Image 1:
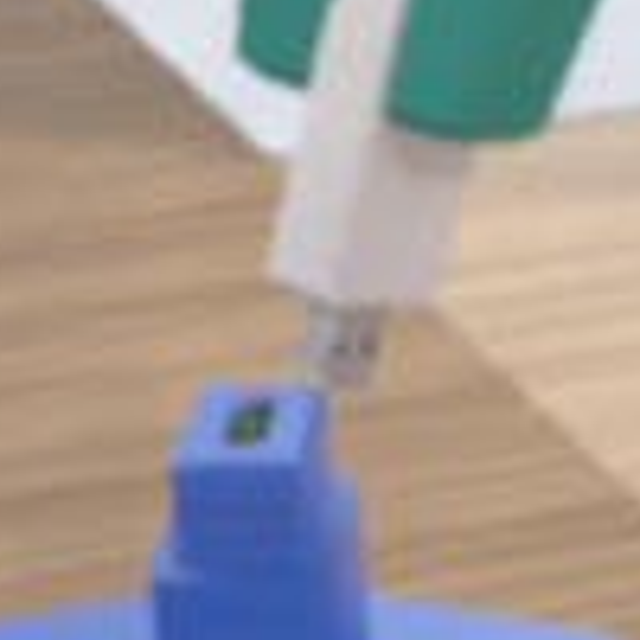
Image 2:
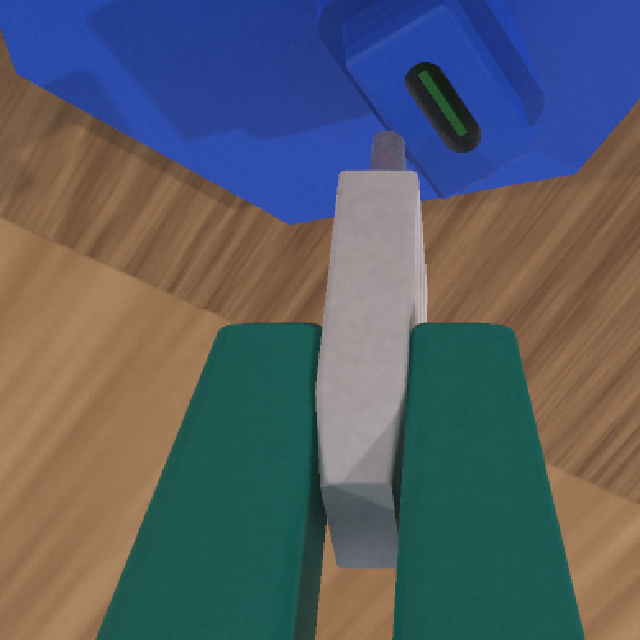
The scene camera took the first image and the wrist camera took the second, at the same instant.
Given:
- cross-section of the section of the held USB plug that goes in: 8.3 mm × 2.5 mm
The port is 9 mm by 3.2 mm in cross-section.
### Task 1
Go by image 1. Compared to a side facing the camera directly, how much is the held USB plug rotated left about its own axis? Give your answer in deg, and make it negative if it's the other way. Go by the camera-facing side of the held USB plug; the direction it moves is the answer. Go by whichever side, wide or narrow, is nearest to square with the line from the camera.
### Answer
+31
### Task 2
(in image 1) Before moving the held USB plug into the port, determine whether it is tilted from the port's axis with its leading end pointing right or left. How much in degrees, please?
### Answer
17° left
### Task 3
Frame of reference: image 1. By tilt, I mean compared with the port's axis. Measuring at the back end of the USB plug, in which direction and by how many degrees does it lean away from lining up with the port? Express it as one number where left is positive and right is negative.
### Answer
-17°
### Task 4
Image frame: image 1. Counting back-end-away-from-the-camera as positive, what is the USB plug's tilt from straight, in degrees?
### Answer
9 degrees
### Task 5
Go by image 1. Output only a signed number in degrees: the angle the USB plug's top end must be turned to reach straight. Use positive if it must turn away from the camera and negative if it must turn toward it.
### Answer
-9
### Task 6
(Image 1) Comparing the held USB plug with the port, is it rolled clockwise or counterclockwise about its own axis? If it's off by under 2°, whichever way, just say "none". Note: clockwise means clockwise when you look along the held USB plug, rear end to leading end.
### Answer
clockwise
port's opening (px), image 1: (249,422)
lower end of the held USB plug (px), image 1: (329,387)
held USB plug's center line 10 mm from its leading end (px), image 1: (362,252)
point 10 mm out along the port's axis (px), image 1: (239,290)
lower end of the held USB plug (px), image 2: (391,165)
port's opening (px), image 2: (443,108)
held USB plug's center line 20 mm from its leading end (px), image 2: (375,371)
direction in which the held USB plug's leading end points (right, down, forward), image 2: [0.00, -0.77, 0.63]
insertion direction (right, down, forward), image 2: [-0.14, -0.54, 0.83]
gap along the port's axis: 2.3 mm
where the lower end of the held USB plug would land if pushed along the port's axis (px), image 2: (389,151)
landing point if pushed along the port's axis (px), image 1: (331,416)
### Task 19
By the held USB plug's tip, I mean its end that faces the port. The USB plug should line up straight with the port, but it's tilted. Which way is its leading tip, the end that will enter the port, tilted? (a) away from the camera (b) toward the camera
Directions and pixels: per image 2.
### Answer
b
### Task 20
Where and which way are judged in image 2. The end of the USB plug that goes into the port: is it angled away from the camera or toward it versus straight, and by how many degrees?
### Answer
Toward the camera, 17°
